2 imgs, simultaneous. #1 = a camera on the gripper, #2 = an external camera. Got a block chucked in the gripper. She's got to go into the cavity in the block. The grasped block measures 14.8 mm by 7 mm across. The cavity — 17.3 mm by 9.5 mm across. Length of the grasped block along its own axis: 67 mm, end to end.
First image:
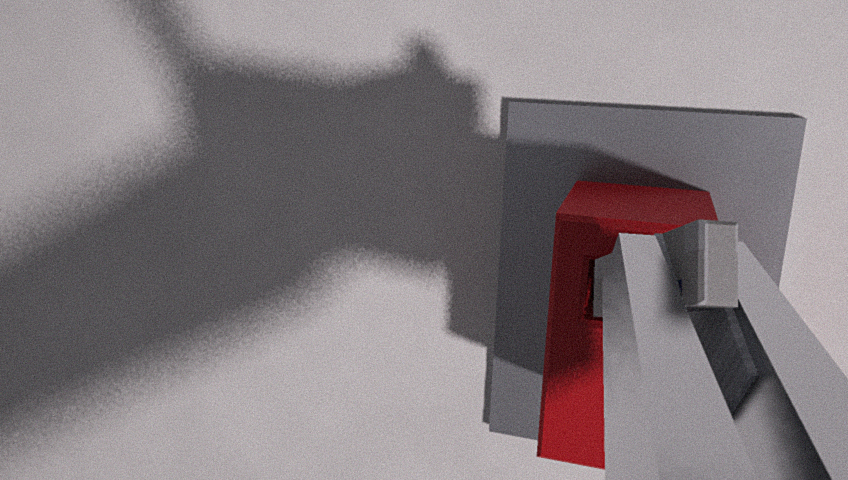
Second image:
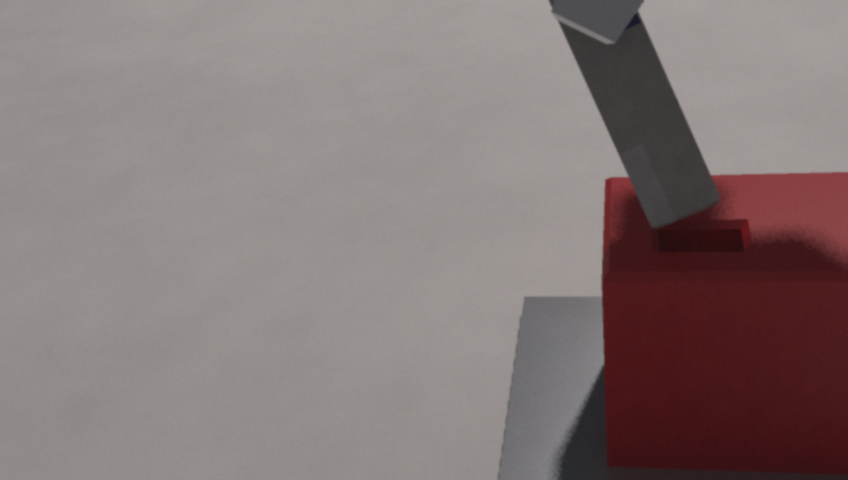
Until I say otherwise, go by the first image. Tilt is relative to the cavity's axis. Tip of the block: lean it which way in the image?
Right
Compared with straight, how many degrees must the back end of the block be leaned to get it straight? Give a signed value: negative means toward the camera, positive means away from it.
+26°
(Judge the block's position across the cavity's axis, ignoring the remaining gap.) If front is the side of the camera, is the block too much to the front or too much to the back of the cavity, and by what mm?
Too much to the front, 3.0 mm.
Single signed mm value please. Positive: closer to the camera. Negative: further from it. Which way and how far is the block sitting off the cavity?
3.0
